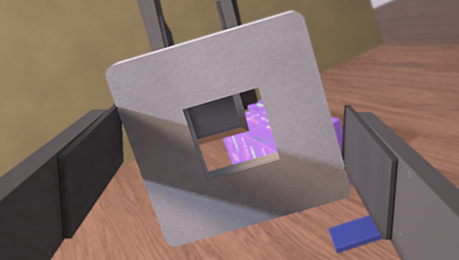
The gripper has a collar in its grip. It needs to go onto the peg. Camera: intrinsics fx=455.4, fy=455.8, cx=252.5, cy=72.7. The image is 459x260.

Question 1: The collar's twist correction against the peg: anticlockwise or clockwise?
The twist correction is clockwise.

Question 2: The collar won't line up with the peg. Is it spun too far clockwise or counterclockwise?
It's spun 2° too far counterclockwise.

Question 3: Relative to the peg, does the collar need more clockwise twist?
Yes.

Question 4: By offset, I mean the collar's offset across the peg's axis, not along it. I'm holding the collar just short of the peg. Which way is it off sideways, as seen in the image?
Right.

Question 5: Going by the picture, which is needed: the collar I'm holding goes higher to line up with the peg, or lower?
higher

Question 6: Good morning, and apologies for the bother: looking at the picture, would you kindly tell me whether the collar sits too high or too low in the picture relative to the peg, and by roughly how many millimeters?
Too low, by 5 mm

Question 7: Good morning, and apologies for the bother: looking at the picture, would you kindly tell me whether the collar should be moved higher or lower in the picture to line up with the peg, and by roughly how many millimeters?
Higher, by 5 mm

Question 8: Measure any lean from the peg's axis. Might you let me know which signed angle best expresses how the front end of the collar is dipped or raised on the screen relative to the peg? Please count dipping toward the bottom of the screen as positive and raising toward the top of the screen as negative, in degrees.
-8°

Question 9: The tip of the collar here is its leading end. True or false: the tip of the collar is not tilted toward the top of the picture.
False

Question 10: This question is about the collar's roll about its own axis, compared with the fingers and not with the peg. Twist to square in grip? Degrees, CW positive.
+17°
